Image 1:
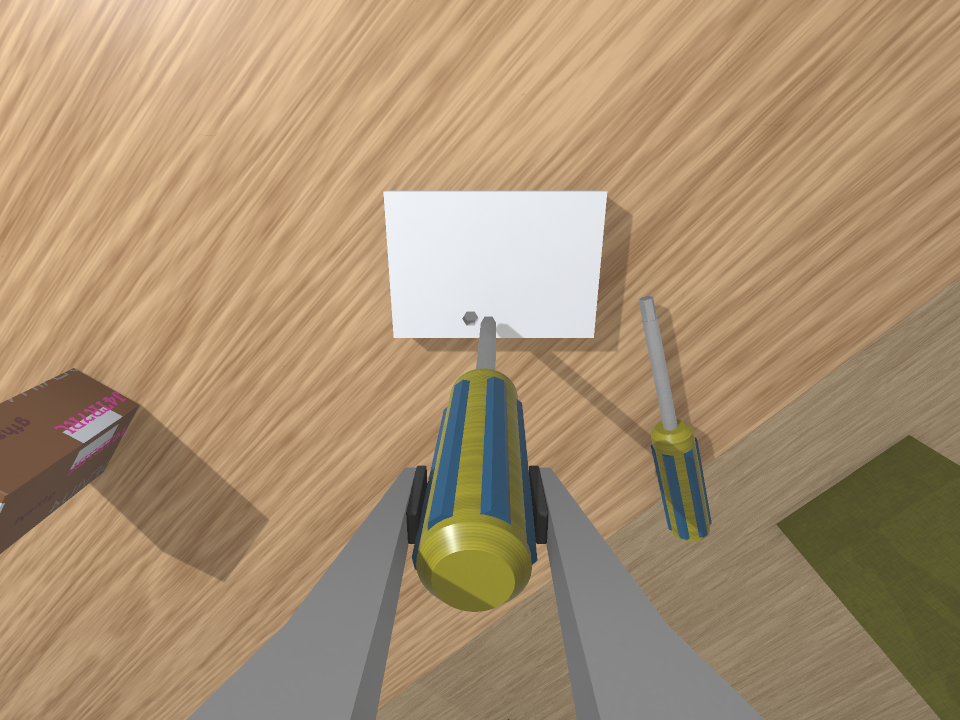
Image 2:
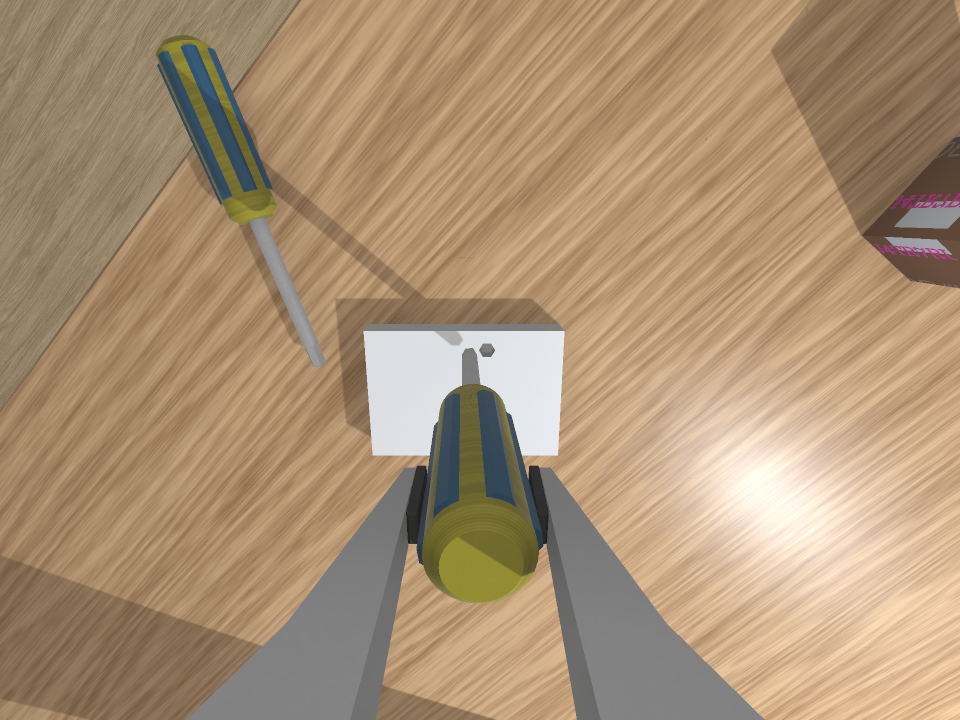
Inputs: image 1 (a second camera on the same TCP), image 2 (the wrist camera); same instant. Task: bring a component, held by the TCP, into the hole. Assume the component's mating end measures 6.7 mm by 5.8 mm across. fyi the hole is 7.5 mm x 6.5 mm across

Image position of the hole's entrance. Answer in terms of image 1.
(470, 318)
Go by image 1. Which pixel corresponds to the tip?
(488, 322)
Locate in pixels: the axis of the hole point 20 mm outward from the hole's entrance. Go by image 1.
(469, 332)
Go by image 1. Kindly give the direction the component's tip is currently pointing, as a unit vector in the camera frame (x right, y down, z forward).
[0.04, -0.39, 0.92]
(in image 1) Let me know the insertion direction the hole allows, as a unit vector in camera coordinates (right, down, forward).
[0.00, -0.37, 0.93]
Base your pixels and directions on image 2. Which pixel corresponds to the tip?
(469, 354)
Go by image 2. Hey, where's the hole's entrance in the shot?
(487, 350)
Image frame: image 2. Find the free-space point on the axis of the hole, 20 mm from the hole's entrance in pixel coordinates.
(487, 363)
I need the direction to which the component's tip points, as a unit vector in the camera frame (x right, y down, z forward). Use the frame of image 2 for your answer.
[-0.04, -0.27, 0.96]
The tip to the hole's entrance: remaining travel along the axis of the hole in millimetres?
6.1 mm
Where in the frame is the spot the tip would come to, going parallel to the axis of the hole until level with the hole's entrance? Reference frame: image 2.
(469, 350)
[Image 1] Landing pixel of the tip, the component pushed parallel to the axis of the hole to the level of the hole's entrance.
(488, 318)
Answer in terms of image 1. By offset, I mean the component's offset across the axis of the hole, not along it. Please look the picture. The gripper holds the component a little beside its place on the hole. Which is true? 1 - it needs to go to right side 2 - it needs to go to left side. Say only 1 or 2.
2
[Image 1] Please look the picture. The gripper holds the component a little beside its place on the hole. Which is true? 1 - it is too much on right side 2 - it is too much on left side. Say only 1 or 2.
1
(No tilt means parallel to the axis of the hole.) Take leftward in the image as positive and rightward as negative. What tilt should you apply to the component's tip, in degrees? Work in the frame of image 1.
2°
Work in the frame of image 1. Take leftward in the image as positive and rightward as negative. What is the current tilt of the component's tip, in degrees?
-2°
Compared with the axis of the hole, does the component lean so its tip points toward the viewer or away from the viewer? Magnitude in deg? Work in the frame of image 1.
1° toward
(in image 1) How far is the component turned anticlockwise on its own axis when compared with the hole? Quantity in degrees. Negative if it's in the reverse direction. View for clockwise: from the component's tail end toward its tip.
0
